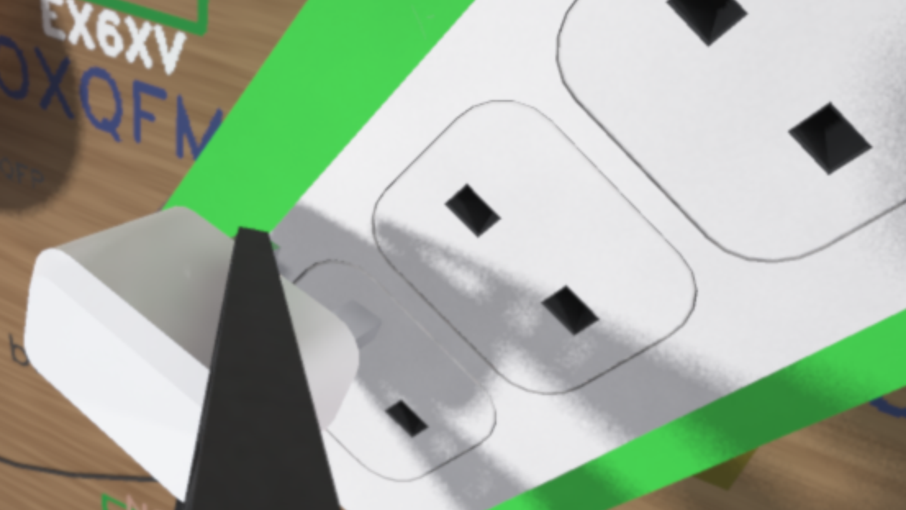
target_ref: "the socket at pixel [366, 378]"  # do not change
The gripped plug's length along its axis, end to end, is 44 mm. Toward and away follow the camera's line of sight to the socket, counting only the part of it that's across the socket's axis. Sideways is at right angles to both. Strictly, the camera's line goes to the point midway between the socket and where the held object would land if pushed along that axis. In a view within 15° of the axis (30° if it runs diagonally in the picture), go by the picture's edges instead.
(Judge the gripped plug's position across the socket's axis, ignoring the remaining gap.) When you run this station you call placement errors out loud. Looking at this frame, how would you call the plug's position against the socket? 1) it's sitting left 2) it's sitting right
1
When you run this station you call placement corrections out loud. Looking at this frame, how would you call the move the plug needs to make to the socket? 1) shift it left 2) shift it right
2
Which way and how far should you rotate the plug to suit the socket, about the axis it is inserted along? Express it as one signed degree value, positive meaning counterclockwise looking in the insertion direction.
-21°
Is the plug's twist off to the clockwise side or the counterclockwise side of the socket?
counterclockwise
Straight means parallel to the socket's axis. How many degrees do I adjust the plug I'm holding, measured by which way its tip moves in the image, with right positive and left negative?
-12°
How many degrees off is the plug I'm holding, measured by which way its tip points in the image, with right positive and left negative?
12°
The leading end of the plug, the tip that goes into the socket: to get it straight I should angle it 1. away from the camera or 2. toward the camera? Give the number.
2
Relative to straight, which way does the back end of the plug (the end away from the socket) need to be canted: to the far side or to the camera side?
Far side
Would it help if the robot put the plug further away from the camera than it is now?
Yes
